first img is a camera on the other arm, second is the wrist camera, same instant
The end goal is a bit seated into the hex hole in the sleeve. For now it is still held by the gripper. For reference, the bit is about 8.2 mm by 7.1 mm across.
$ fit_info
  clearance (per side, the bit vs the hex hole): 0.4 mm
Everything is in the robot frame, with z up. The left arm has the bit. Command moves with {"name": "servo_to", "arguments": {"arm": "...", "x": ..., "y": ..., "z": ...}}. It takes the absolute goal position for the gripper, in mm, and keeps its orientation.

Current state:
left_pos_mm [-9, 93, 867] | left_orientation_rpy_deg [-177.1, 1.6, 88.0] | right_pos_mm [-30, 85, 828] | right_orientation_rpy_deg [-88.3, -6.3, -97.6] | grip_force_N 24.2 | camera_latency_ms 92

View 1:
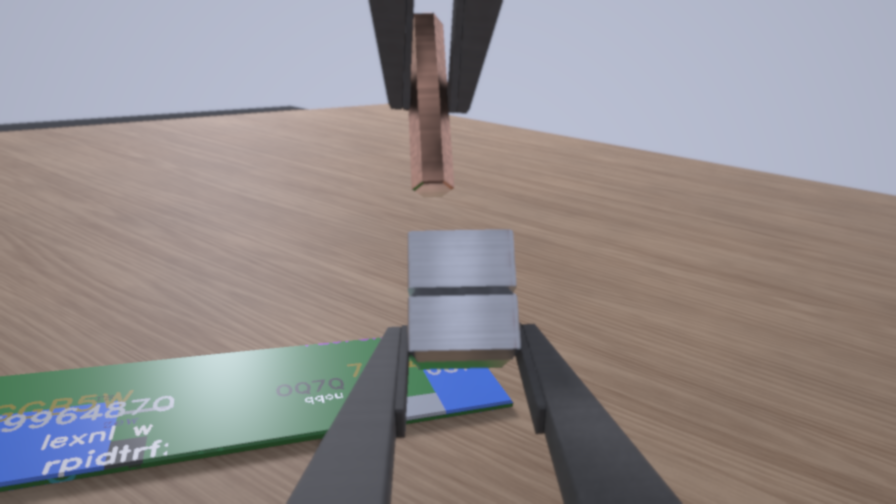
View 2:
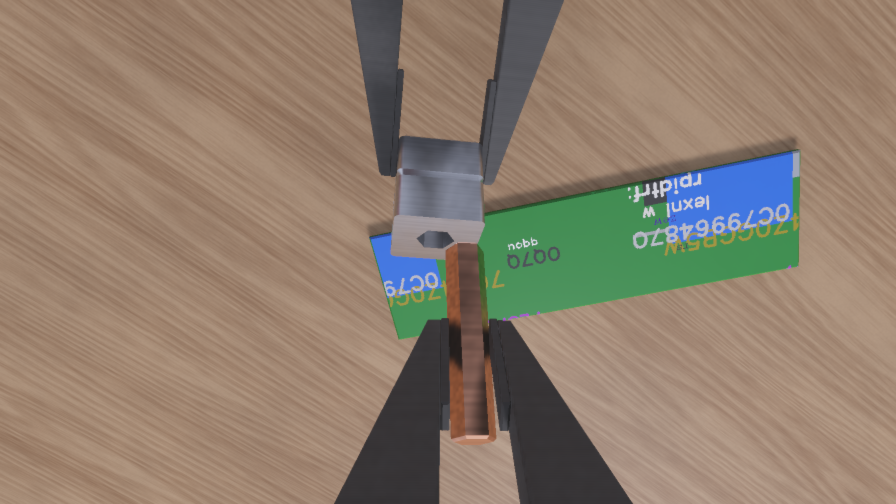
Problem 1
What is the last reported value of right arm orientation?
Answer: [-88.3, -6.3, -97.6]

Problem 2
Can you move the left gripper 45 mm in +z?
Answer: {"name": "servo_to", "arguments": {"arm": "left", "x": -9, "y": 93, "z": 912}}
